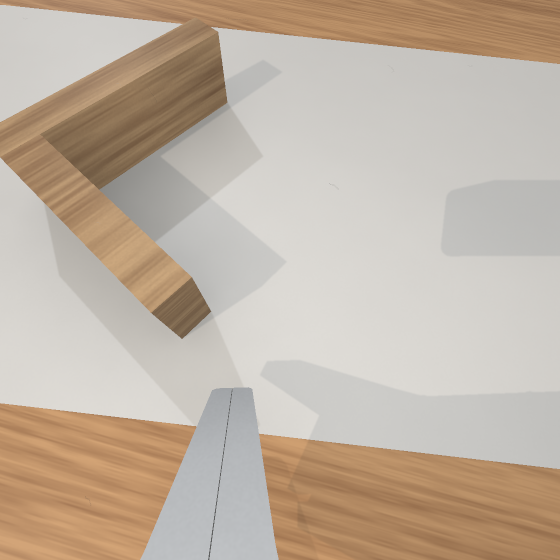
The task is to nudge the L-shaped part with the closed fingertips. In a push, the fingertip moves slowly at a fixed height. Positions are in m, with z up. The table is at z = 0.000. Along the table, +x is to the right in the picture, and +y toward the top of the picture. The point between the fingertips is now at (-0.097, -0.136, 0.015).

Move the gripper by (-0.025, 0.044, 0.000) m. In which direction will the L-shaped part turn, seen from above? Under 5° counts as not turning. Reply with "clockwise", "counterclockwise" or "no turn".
no turn

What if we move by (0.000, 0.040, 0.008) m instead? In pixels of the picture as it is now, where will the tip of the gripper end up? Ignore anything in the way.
(237, 255)

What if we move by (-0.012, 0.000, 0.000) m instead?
(192, 392)

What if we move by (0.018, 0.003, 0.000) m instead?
(293, 380)
